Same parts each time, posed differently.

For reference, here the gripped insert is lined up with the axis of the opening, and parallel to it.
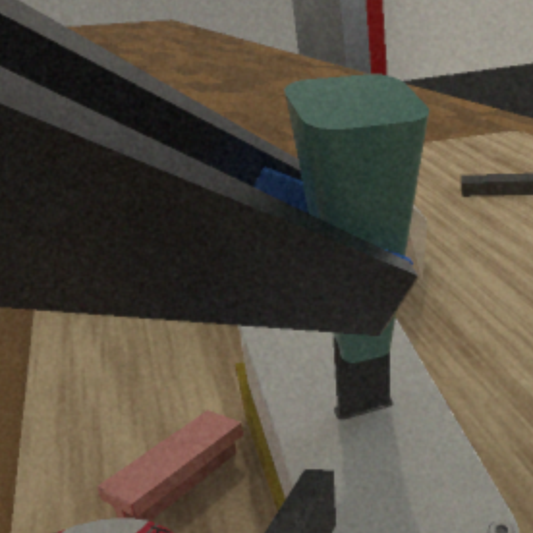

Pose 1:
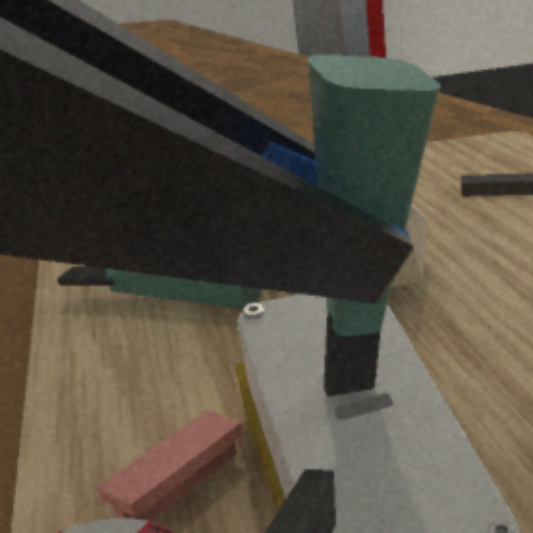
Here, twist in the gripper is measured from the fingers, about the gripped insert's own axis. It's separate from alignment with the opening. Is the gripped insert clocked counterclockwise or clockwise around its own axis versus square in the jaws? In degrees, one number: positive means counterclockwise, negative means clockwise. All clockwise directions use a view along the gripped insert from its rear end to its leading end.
-0.2
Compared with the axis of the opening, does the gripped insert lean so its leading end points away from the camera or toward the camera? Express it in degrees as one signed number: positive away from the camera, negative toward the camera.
-5.8
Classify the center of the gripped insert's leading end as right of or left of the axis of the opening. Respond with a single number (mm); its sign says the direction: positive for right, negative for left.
-4
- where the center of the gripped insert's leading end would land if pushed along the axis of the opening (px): (349, 391)

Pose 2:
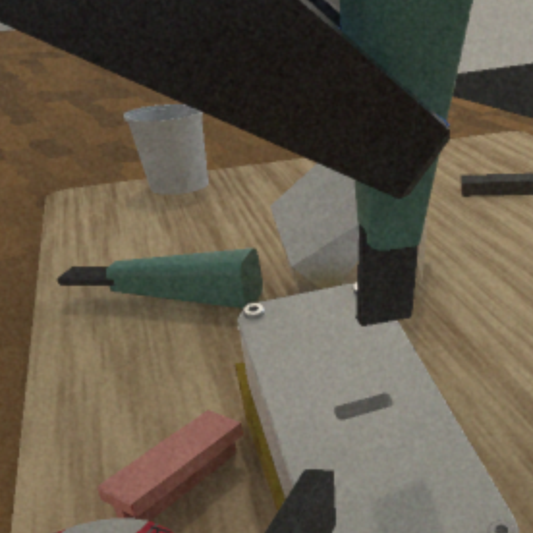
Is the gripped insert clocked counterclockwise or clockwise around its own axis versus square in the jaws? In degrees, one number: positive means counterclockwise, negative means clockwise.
14.4
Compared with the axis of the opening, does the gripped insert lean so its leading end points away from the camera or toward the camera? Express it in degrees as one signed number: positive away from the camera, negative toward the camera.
-6.6
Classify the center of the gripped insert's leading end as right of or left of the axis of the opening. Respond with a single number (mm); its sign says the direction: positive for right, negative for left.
5
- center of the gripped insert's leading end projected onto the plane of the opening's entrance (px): (384, 400)
